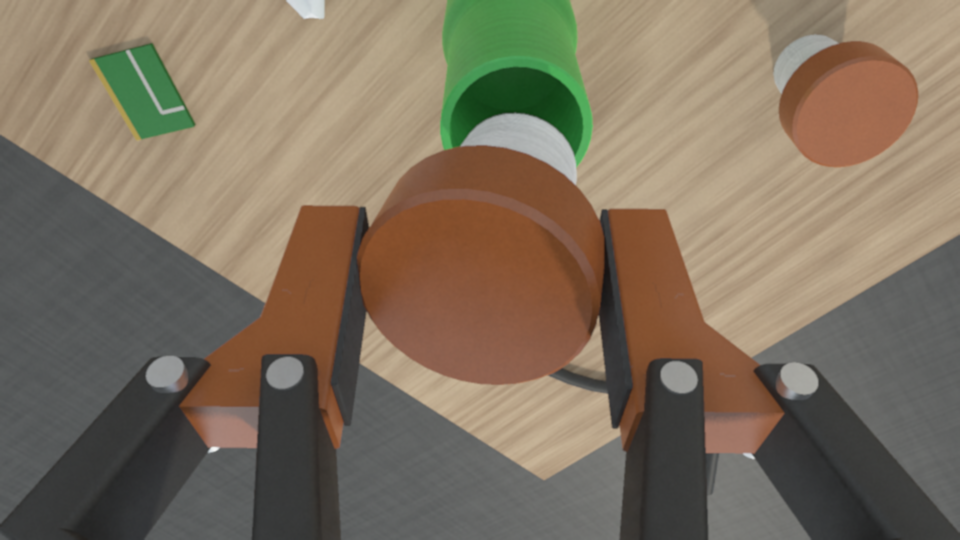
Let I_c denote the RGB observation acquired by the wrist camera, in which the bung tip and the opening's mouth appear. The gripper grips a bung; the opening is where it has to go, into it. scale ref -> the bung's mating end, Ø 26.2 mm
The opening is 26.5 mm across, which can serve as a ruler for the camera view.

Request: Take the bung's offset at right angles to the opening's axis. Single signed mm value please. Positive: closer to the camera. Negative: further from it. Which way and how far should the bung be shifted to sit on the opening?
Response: 4.1

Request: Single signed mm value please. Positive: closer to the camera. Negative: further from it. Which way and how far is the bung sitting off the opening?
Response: -4.1

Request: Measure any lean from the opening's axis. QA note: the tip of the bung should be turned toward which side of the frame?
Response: Left

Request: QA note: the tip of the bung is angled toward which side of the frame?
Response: Right
